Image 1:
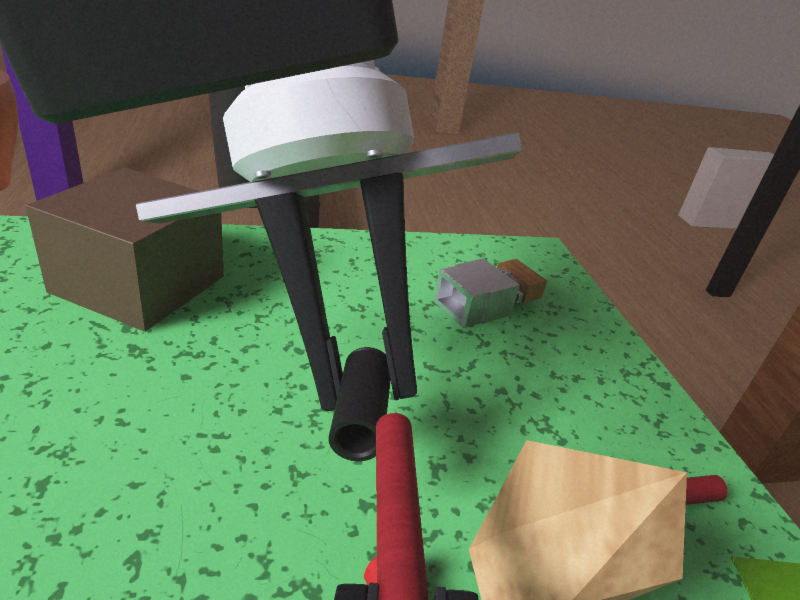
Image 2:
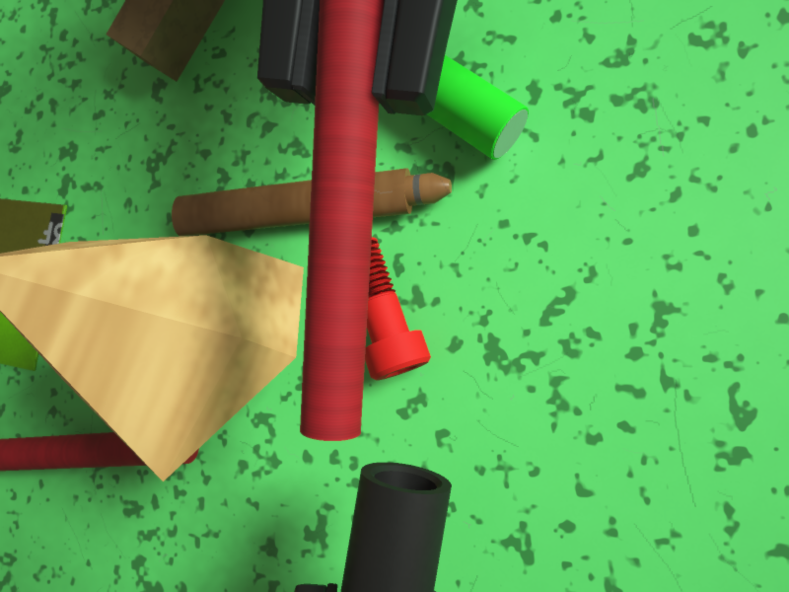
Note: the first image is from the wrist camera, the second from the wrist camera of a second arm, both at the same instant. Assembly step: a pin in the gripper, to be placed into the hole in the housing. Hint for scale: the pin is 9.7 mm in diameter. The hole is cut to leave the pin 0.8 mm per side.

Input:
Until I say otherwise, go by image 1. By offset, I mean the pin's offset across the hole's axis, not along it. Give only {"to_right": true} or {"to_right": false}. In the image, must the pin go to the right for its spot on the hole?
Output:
{"to_right": false}
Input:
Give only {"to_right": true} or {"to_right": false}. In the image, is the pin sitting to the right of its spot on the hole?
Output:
{"to_right": true}
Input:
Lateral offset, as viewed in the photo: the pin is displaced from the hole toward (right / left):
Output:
Right
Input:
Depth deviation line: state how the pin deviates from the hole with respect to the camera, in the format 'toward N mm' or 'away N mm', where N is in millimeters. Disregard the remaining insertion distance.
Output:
toward 14.6 mm
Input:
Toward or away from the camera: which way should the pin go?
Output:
Away from the camera
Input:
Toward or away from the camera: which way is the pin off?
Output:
Toward the camera
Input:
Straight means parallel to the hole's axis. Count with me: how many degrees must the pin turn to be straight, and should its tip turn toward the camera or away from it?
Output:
6 degrees, toward the camera.
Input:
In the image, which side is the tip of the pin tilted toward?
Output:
Left
